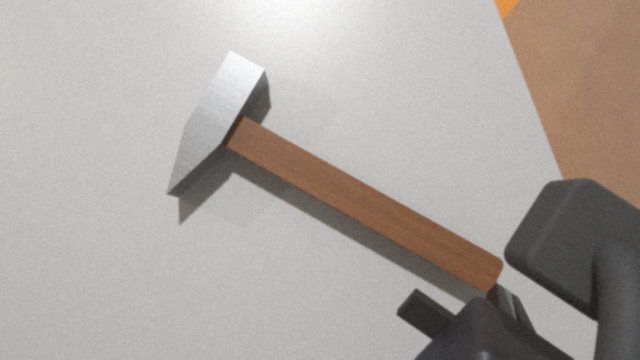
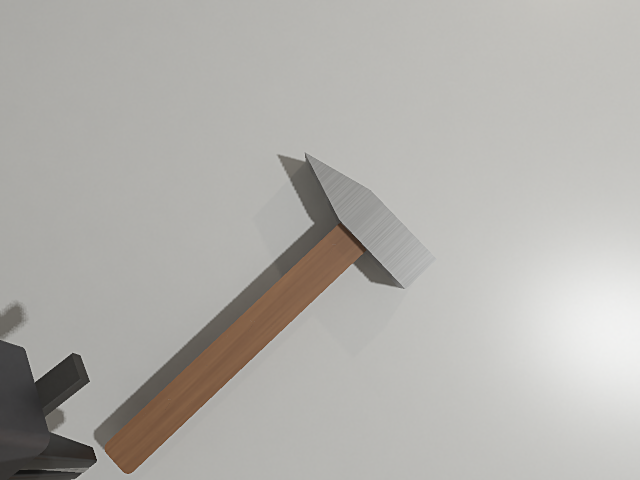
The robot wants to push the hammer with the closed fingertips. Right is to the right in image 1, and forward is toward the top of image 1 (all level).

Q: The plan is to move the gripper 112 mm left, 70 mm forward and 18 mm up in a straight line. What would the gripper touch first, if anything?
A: Nothing
